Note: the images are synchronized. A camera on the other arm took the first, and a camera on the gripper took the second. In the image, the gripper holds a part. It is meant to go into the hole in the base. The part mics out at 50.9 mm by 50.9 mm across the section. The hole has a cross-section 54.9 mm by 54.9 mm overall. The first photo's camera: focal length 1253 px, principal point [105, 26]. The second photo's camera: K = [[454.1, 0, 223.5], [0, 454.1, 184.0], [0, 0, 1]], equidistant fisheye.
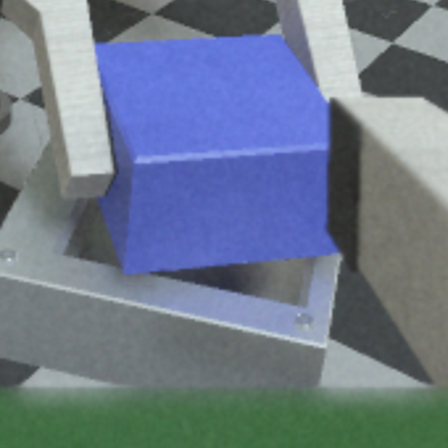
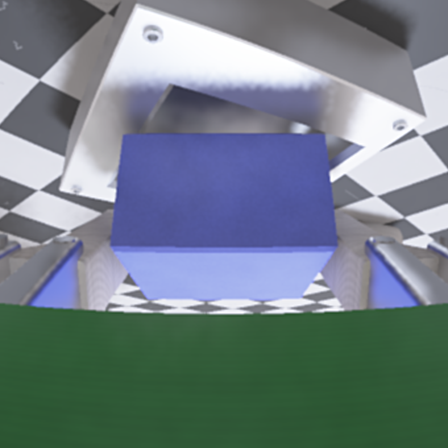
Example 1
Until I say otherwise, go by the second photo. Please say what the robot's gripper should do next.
Roll the part 27 deg clockwise, as seen from its back end. Then guide it straight in.
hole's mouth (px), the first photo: [200, 205]
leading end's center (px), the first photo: [201, 200]
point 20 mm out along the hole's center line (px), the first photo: [209, 137]
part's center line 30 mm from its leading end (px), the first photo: [214, 95]
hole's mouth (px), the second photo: [225, 167]
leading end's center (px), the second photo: [223, 178]
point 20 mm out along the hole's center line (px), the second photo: [225, 231]
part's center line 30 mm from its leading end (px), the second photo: [223, 276]
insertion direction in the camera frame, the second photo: [0.00, -0.89, 0.45]
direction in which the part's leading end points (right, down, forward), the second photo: [0.00, -0.89, 0.45]
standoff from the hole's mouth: 3 mm
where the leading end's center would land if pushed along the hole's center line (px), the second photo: [223, 170]
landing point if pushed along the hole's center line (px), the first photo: [200, 209]
